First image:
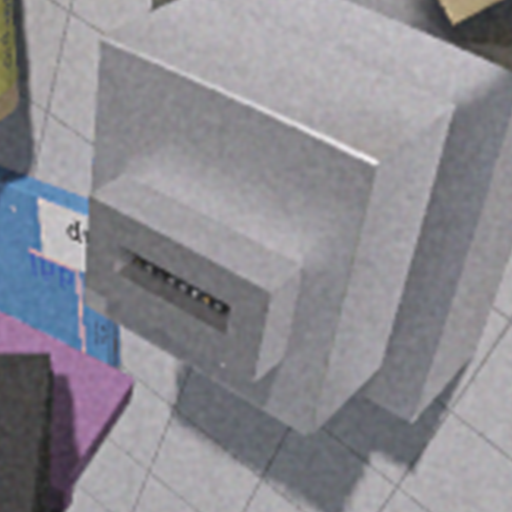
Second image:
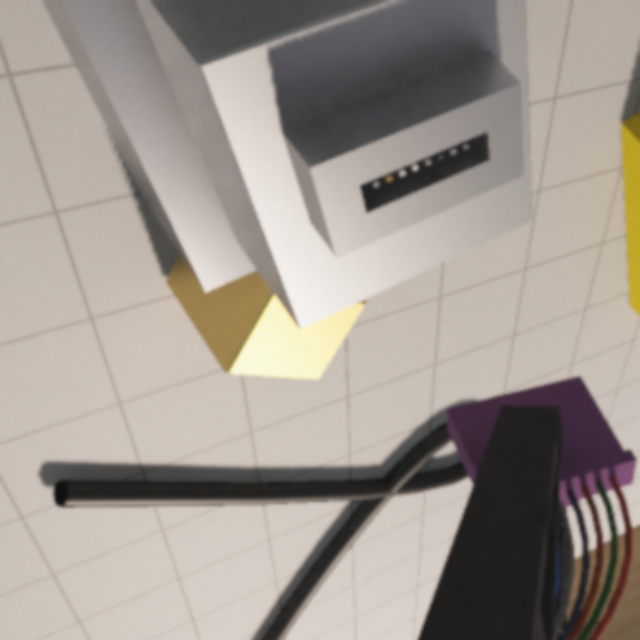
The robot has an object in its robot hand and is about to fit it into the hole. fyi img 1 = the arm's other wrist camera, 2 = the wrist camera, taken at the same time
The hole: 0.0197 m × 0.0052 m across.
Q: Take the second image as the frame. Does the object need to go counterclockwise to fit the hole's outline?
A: Yes

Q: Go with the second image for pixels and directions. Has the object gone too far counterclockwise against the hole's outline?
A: No

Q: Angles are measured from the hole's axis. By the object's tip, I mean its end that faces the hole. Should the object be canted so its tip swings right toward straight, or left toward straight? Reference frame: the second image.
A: Left

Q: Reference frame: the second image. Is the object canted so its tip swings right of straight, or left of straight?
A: Right

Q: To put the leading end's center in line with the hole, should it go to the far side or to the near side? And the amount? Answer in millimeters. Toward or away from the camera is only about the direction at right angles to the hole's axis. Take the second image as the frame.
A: Near side, 9.6 mm

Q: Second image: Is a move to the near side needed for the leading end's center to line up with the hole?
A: Yes

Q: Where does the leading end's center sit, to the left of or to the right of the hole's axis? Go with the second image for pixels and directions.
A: Left

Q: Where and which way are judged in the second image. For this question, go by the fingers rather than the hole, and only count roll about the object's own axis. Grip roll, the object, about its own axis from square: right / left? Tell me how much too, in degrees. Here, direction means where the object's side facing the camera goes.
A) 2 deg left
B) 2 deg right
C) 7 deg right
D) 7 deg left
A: C

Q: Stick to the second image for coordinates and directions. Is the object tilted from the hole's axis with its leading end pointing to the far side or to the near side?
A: Far side

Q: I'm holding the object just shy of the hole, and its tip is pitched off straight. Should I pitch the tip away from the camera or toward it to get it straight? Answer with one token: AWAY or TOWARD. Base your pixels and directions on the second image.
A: TOWARD
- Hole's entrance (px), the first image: (170, 288)
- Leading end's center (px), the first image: (60, 352)
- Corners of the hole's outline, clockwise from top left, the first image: (117, 243), (230, 306), (225, 335), (115, 272)
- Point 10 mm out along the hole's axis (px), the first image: (125, 322)
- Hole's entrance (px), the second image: (427, 172)
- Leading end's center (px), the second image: (514, 401)
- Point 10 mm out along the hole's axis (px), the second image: (466, 218)
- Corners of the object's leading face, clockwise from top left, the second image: (445, 406), (579, 374), (577, 396), (447, 429)
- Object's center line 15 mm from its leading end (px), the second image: (556, 481)
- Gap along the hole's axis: 30.9 mm
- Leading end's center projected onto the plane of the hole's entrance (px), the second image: (399, 254)
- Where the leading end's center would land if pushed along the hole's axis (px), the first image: (219, 235)
